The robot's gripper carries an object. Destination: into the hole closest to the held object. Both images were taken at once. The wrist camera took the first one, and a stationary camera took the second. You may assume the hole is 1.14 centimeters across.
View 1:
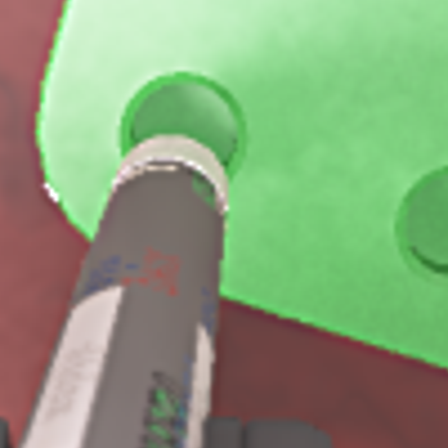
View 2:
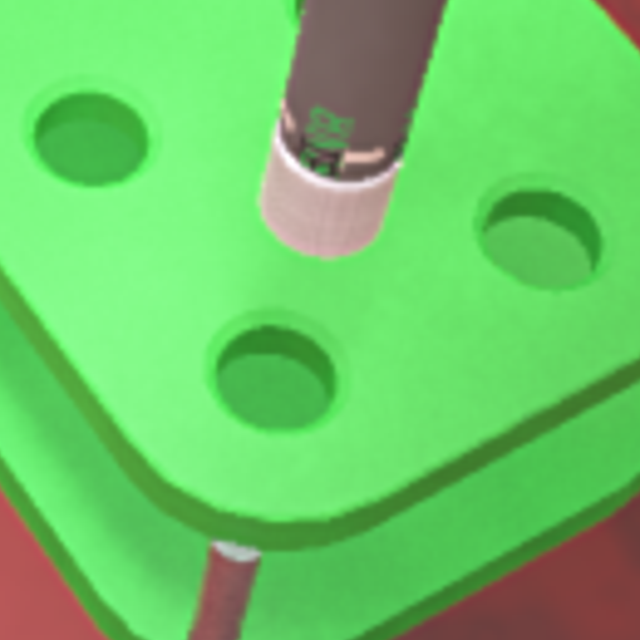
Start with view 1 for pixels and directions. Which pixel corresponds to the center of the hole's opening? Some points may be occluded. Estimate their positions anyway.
[183, 137]
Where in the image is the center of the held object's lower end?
[171, 190]
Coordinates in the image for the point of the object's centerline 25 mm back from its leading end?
[157, 254]
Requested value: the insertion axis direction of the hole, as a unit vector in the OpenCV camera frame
[0.00, -0.35, 0.94]
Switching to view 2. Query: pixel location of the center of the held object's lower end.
[320, 211]
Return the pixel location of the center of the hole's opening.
[277, 371]
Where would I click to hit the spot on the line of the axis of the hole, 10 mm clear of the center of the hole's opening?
[292, 313]
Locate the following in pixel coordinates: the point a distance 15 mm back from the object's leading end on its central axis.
[347, 108]
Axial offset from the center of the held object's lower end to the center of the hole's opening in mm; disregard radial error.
26.6 mm
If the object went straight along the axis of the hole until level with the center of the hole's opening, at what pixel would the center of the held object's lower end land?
[279, 372]
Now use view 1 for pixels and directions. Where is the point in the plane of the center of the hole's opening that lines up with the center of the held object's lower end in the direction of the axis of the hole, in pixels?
[183, 139]
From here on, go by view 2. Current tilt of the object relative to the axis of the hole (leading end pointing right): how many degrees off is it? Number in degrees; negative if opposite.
0
